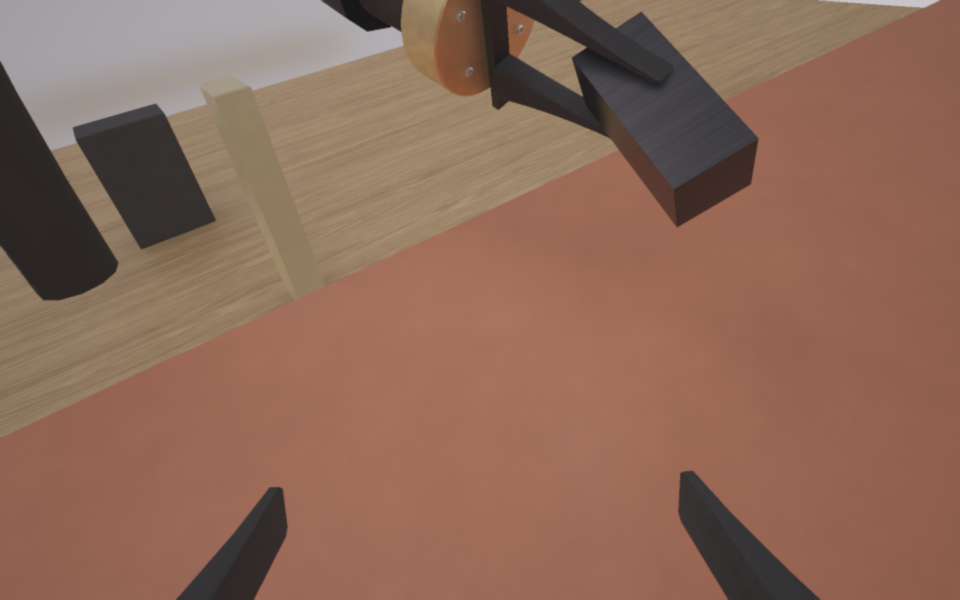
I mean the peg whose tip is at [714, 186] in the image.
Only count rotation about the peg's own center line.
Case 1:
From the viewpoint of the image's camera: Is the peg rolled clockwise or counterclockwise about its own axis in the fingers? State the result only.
counterclockwise
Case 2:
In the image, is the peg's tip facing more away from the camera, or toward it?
toward
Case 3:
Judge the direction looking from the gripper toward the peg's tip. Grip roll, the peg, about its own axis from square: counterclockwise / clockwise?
clockwise
